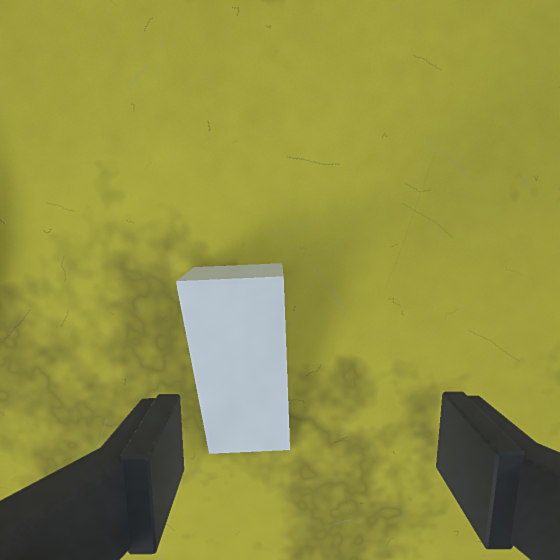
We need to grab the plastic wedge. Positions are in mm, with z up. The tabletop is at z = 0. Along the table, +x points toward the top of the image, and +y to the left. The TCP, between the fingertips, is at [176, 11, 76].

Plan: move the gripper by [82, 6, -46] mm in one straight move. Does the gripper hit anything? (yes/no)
no
